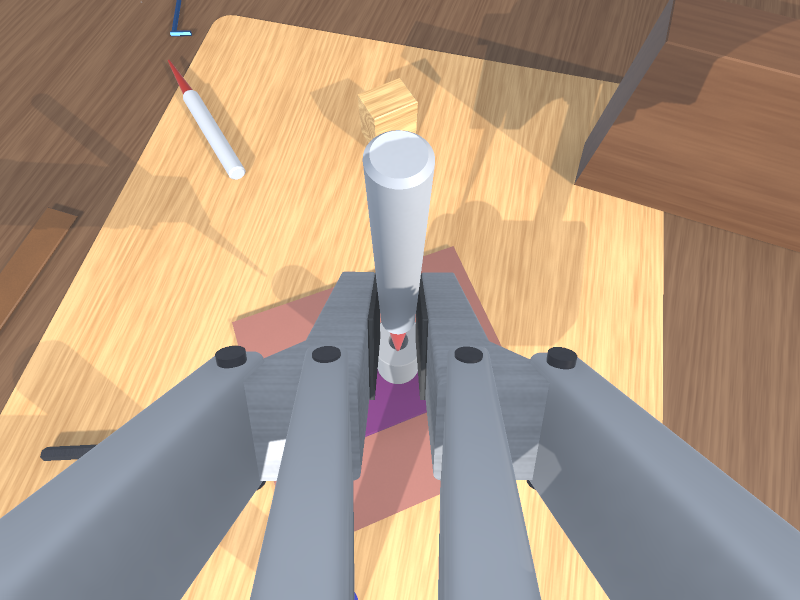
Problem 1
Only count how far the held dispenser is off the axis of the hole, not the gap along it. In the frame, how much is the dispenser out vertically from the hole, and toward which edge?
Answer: 6.6 mm, toward the bottom edge
